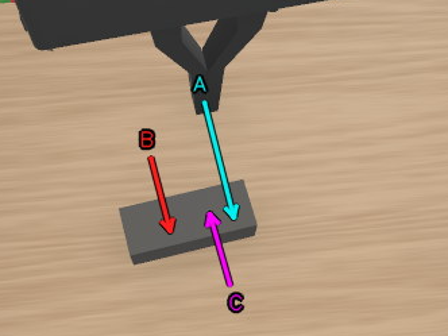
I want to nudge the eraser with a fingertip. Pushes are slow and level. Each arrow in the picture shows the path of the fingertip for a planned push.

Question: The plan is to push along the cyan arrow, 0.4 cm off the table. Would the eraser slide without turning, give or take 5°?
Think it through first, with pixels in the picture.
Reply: The push goes from [204, 102] to [233, 217].
In the picture, it goes mostly down.
The center of mass is at [188, 222].
The push's line passes right of the center of mass.
Pushing down, right of the center of mass, turns it clockwise.
Answer: No.
